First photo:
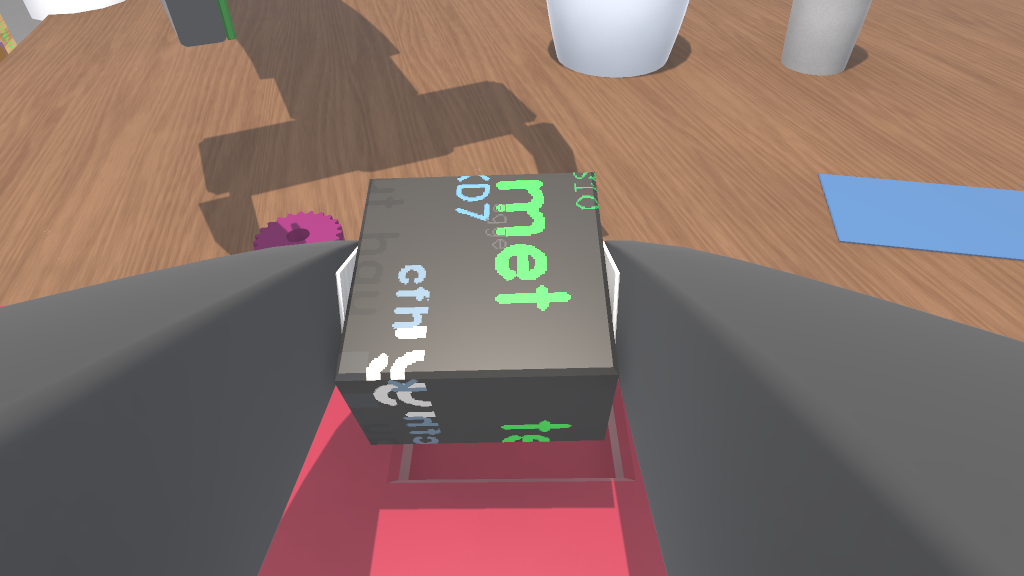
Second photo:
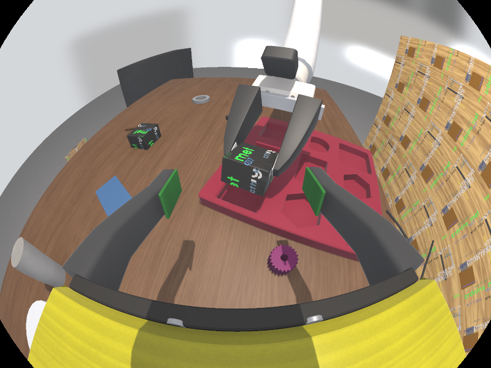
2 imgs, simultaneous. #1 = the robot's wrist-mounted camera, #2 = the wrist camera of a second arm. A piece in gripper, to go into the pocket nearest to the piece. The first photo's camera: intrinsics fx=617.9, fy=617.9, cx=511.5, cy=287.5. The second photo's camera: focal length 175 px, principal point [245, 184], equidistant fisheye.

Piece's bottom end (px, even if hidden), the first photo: [489, 343]
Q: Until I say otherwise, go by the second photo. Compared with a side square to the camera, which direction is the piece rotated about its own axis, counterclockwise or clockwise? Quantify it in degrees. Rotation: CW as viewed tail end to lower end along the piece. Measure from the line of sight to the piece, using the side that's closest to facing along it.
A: 16 deg clockwise
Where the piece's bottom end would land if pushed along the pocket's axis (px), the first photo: [492, 394]
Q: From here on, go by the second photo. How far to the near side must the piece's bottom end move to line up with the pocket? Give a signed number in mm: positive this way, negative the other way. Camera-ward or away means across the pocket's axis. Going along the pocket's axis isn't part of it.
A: 0.8
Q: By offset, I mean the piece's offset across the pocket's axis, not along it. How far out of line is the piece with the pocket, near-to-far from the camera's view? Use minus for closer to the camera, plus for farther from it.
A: +0.8 mm
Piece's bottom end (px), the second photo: [249, 178]
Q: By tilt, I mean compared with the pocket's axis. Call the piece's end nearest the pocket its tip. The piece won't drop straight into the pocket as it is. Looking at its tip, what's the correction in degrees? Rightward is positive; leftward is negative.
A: +6°
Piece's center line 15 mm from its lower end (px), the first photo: [484, 306]
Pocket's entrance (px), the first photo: [510, 385]
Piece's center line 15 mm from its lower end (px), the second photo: [251, 166]
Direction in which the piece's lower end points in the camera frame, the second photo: [-0.14, 0.80, 0.58]
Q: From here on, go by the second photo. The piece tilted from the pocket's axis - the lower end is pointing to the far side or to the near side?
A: Near side
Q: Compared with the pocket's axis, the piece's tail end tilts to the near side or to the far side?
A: Far side
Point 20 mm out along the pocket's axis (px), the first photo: [509, 327]
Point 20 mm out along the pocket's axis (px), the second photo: [245, 176]
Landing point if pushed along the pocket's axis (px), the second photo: [249, 188]
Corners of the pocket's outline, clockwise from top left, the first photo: [422, 317], [600, 315], [624, 472], [396, 474]
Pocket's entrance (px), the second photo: [244, 188]
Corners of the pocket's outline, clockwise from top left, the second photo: [235, 169], [270, 181], [256, 211], [216, 196]
